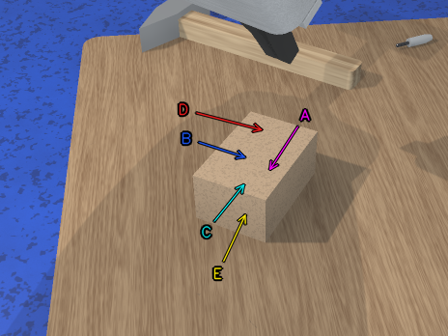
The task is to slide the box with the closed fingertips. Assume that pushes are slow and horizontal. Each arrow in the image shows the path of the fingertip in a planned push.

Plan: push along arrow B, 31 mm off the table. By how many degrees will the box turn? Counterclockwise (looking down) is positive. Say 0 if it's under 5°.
0
